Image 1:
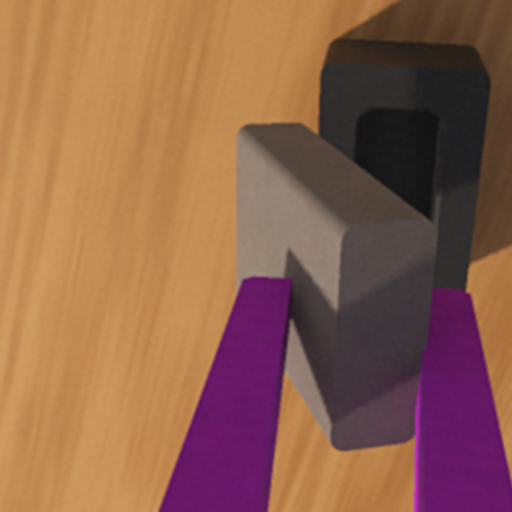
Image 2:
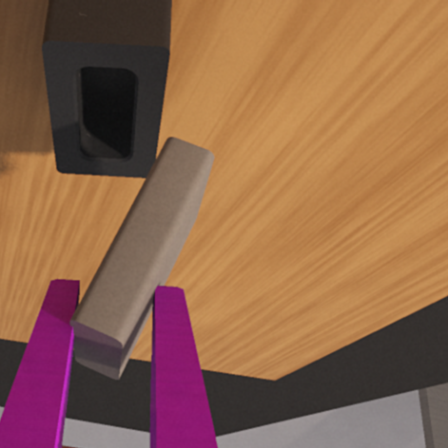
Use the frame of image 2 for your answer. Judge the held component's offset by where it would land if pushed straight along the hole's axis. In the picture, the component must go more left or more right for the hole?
More left
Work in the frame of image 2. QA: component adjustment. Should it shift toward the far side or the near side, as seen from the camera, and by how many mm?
Near side, 3 mm
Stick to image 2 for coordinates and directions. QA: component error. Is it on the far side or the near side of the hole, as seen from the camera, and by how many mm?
Far side, 3 mm
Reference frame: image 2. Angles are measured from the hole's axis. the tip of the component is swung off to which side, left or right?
right
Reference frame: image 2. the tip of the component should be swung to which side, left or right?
left
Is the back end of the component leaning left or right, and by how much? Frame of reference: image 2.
Left, 21°
